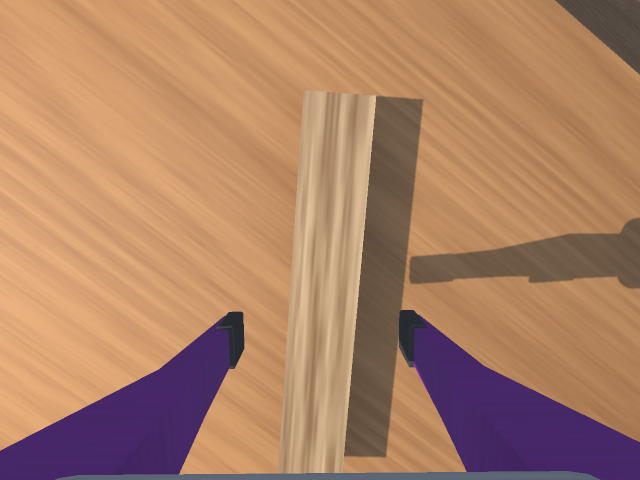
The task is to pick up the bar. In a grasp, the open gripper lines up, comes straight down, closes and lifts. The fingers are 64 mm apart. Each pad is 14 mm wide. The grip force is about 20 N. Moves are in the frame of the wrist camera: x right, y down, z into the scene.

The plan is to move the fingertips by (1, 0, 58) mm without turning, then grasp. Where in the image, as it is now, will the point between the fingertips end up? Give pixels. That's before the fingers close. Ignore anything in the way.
(323, 306)

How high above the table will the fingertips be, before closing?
30 mm

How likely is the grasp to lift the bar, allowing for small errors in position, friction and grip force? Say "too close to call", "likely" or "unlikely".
too close to call
